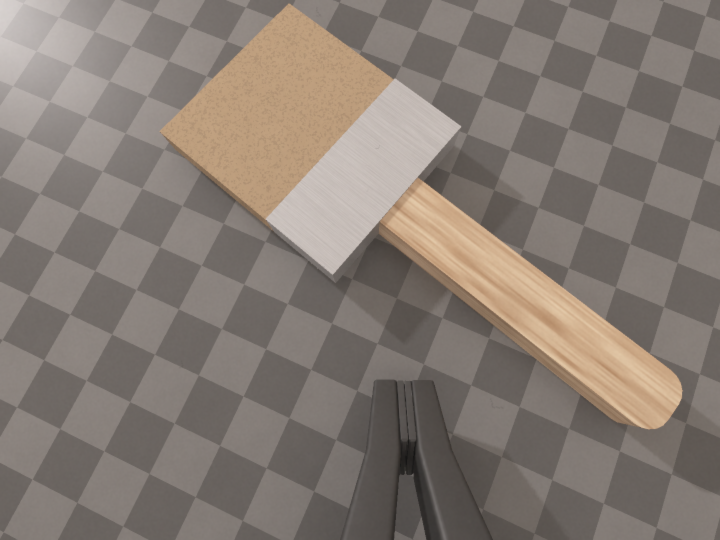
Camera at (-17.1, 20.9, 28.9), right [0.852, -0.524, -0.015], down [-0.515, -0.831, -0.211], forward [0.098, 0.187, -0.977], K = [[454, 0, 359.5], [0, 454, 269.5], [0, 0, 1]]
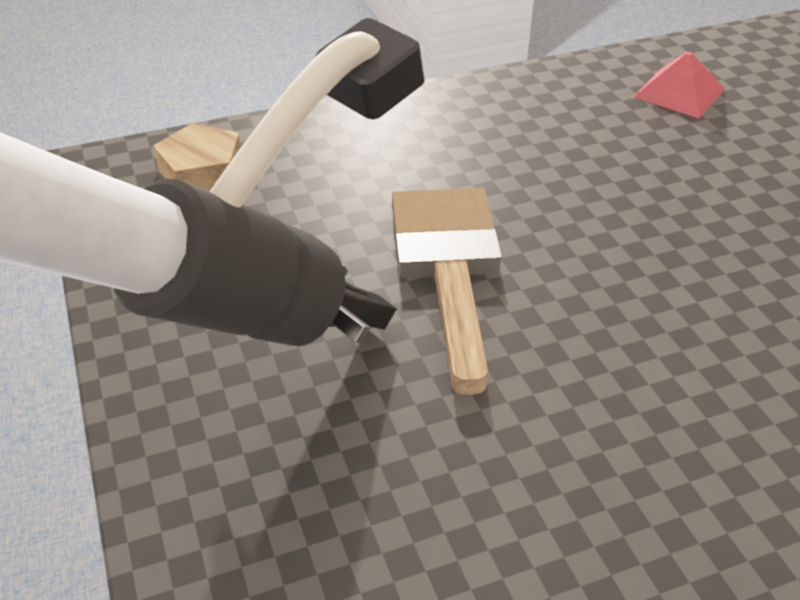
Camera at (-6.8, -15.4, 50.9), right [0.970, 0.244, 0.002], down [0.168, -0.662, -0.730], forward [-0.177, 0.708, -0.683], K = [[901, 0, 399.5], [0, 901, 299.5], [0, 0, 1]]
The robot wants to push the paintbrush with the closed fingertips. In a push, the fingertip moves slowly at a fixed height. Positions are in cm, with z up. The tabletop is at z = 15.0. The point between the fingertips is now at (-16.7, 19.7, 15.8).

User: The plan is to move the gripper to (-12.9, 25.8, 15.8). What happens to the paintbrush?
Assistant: It slides, and turns counterclockwise by about 15° (seen from above).

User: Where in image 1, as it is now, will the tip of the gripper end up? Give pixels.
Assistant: (400, 159)

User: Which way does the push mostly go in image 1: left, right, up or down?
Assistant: up

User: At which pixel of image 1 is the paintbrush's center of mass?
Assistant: (378, 191)

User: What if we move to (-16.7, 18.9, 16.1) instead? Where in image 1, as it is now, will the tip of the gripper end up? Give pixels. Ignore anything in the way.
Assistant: (419, 425)

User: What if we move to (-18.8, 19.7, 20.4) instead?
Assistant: (320, 480)

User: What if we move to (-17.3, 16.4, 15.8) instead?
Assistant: (452, 521)
